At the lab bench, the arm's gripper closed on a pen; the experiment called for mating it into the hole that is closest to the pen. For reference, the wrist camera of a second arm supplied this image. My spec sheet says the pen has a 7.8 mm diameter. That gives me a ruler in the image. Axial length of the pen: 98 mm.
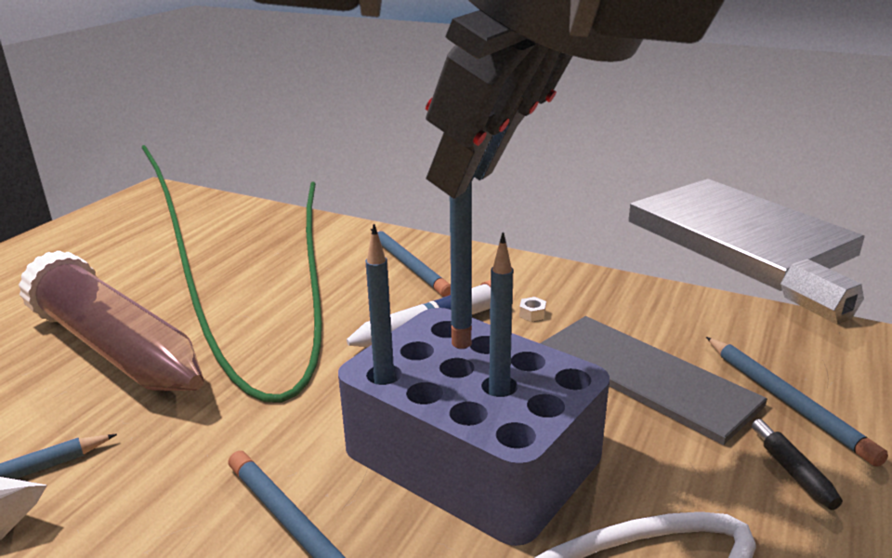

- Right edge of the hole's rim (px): (474, 367)
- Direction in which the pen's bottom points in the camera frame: [0.02, 0.88, 0.48]
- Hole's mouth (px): (456, 367)
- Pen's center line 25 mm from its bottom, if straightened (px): (461, 288)
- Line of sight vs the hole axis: 55°
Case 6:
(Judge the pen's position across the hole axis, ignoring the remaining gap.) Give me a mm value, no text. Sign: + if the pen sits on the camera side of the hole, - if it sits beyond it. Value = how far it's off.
-4.0
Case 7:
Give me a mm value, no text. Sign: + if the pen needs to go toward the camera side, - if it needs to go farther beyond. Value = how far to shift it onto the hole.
4.0
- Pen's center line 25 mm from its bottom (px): (461, 288)
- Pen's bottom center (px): (461, 345)
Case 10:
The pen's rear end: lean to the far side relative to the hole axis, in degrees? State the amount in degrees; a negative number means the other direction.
0
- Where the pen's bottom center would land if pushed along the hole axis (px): (461, 361)
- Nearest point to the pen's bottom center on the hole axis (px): (456, 351)
